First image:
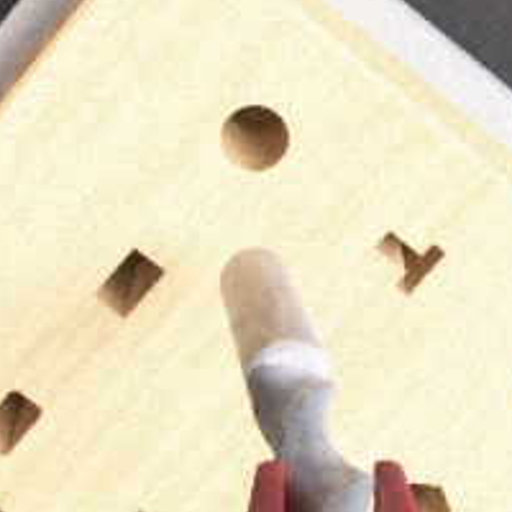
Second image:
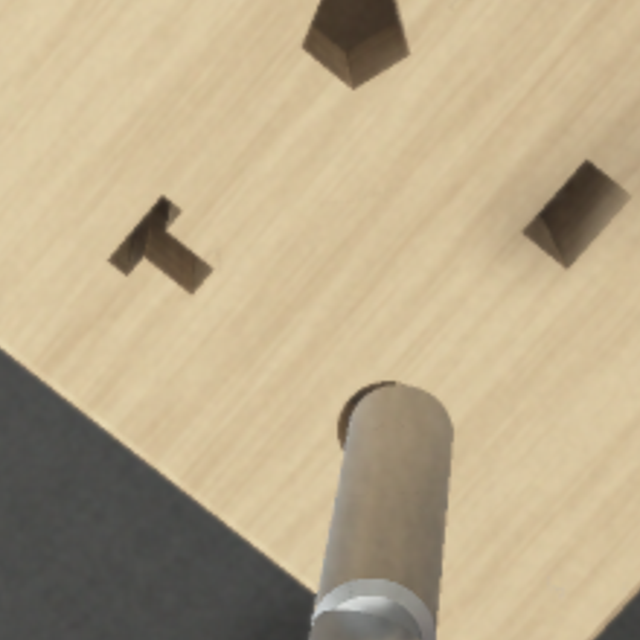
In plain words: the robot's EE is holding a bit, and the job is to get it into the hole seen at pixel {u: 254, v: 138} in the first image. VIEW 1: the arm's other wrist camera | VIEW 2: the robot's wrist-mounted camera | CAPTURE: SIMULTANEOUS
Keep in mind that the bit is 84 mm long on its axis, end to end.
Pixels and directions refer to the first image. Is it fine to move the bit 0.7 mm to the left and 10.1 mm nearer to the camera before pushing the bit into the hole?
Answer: Not yet. Tilt the bit's tail end 6 degrees to the left and 6 degrees further from the camera, pivoting on its leading end. Then make that move, and guide it straight in.
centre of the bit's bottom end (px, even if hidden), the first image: (254, 280)
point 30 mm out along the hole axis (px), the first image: (251, 209)
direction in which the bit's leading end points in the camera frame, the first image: [-0.11, -0.12, 0.99]
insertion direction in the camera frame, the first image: [0.00, -0.22, 0.98]
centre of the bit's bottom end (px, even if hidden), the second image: (401, 428)
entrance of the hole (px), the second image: (387, 429)
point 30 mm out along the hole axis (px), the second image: (404, 541)
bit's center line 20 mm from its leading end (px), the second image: (387, 531)
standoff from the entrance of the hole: 28.7 mm
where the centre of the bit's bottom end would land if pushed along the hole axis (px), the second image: (385, 333)
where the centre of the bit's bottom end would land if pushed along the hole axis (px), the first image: (257, 204)
